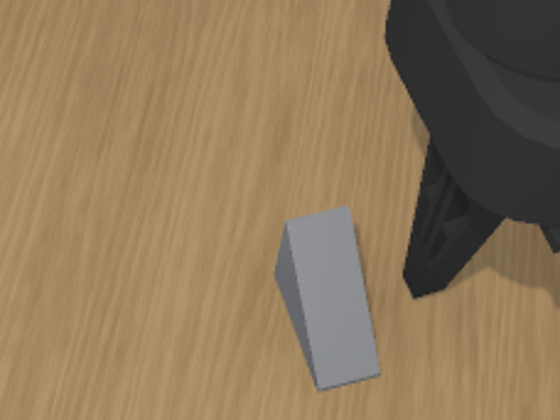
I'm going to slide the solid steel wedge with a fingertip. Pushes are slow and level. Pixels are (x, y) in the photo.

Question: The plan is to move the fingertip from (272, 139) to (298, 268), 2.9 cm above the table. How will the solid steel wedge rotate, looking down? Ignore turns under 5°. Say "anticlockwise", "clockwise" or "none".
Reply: anticlockwise
